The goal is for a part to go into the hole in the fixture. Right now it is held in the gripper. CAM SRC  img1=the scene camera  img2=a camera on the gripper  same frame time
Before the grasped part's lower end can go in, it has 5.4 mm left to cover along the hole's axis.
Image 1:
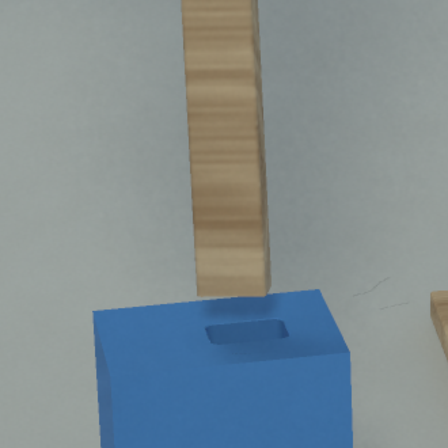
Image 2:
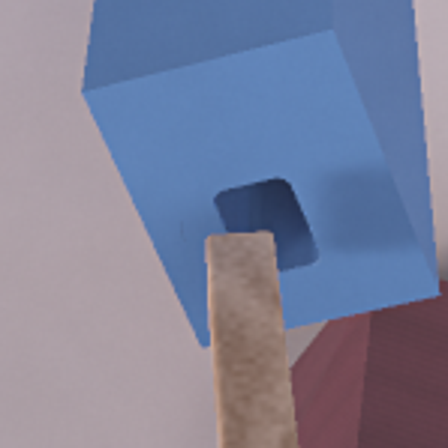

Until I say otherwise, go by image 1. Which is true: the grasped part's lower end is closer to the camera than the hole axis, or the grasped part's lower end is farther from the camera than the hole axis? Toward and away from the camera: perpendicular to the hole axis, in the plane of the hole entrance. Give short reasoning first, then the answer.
Image 1: tip at (234, 290), hole at (247, 331)
Image 2: tip at (240, 274), hole at (268, 228)
Let g be the gap along the axis, d the offset away from image 1's camera, and s the offset to the right in image 1
s ≈ -1.2 mm
In image 1 it looks 4.4 mm out along the axis: 0.92 g + 0.38 d = 4.4
In image 2 it looks -1.9 mm across the axis (right is positive): 0.98 d + 0.2 s = -1.9
Solving: g = 5.5 mm, d = -1.7 mm
Final answer: Closer
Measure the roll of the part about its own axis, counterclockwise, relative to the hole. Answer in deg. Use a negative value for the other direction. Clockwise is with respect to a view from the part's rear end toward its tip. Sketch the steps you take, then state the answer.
Across its tip, its midline runs from (200, 290) to (269, 290)
Matched to the hole, that would run from (199, 293) to (269, 287)
So it's rolled about 18° clockwise
Final answer: -18
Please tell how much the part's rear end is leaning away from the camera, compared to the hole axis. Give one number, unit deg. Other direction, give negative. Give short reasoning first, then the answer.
Tip at (234, 290)
20 mm back along its center line: (225, 107)
If it were straight, that would be at (226, 112)
The difference has a component of 5.4 px farther from the camera
At about 2.94 px/mm, that's 5.4 / 2.94 = 1.8 mm
Its rear end leans asin(1.8 / 20) = 5° that way, so its tip points closer to the camera
Final answer: 5
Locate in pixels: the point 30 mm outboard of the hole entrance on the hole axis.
(236, 65)
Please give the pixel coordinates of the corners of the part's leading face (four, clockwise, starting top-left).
(204, 284), (272, 284), (265, 296), (196, 296)
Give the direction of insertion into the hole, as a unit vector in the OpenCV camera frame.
[0.03, 0.95, 0.31]
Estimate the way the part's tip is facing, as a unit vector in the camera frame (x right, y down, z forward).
[0.04, 0.98, 0.22]
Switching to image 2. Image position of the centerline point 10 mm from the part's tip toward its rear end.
(251, 384)
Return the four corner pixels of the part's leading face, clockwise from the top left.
(205, 234), (273, 231), (274, 313), (208, 317)
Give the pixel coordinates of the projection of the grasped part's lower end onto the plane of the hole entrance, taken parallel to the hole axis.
(242, 219)
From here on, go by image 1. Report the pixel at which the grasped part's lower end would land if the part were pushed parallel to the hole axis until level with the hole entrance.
(236, 337)
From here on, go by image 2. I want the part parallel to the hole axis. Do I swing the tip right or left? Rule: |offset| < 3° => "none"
Right
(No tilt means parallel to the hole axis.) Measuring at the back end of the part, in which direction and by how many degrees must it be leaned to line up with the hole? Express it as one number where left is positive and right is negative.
+5°
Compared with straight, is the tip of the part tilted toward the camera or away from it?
The tip is tilted 2° away from the camera.
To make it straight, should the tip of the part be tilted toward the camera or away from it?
The tip should be tilted 2° toward the camera.
